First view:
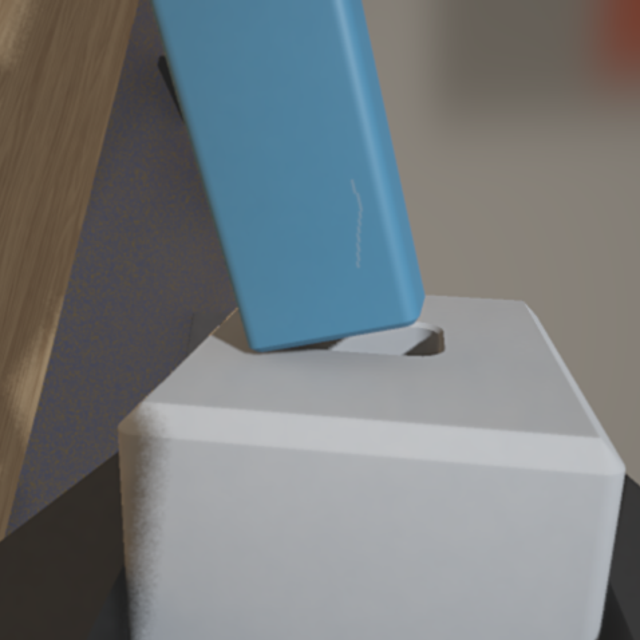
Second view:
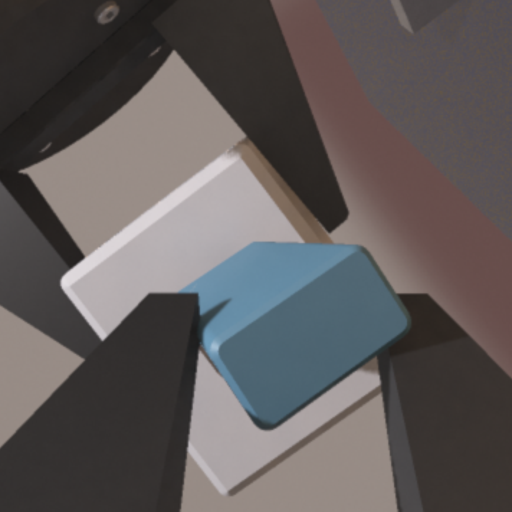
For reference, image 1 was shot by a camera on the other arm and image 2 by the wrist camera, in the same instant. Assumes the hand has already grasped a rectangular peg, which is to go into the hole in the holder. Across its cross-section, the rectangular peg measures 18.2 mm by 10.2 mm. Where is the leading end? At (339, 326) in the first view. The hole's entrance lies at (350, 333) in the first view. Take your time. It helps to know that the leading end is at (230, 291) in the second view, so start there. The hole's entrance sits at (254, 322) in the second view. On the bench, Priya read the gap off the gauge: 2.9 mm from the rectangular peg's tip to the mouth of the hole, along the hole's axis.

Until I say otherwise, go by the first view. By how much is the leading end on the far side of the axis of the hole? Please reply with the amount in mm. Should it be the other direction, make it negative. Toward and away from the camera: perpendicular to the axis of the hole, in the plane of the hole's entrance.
-7.3
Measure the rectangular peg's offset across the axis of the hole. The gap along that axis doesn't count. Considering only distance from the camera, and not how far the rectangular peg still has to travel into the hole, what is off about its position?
It is too close to the camera
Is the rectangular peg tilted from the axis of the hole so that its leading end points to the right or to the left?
Right
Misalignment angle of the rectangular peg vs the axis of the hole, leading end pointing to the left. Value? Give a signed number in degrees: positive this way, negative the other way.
-15.5
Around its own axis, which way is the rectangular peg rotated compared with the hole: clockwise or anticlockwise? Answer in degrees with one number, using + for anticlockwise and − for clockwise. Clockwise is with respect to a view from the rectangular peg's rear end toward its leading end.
-4.4
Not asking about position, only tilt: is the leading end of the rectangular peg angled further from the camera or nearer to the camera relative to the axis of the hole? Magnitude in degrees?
0.2° nearer
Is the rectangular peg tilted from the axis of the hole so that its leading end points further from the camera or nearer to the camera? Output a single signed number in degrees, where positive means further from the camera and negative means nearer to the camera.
-0.2
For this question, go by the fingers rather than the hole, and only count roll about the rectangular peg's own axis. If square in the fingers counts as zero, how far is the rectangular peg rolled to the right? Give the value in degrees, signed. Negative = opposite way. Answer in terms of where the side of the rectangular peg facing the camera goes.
33.0
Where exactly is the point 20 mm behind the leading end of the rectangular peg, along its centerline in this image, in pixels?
(292, 138)
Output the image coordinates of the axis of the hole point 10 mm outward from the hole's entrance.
(353, 249)
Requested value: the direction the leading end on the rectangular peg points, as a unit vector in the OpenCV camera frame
[0.24, 0.94, 0.25]
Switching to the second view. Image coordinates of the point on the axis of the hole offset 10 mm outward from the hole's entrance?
(252, 340)
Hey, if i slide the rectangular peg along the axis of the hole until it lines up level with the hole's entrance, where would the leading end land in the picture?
(231, 287)
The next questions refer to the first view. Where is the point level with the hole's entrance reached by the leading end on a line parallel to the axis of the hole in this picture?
(339, 352)
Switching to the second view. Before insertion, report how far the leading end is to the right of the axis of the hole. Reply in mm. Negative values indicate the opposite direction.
-5.1
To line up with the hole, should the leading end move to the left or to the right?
Right
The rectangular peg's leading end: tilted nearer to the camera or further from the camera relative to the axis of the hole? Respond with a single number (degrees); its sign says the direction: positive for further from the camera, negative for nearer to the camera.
12.5
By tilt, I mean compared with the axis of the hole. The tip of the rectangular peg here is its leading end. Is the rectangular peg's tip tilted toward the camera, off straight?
No.
